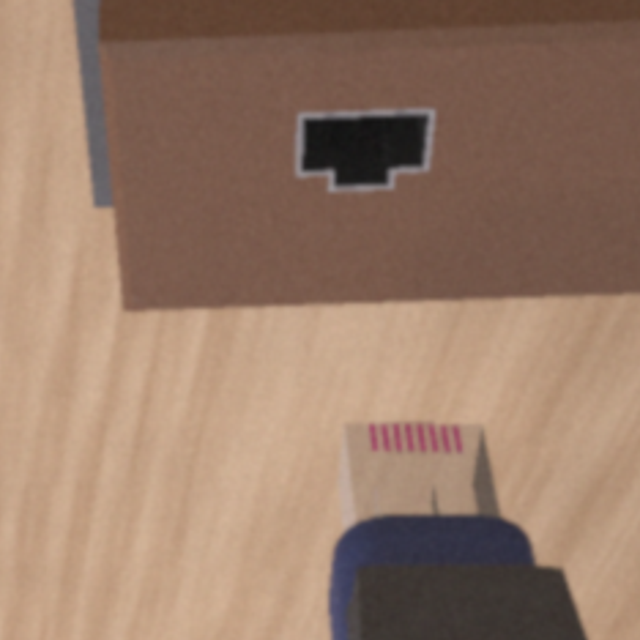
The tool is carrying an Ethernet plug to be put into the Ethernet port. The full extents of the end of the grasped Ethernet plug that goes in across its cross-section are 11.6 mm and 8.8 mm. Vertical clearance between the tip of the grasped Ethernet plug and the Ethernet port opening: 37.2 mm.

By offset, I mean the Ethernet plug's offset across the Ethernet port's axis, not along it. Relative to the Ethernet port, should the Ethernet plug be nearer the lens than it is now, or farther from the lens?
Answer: Nearer
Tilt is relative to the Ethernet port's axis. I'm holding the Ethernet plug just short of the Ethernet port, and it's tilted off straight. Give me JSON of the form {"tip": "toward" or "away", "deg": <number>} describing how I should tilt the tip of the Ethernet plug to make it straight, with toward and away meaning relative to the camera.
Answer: {"tip": "toward", "deg": 13}
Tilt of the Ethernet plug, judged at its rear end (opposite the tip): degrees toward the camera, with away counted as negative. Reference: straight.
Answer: 13°
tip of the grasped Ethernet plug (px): [408, 451]
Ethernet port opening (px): [364, 142]
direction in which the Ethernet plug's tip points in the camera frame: [0.01, -0.67, 0.74]
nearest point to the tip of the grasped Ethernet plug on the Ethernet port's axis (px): [395, 446]
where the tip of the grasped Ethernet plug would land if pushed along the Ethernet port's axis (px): [375, 147]
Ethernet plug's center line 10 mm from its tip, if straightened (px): [419, 548]
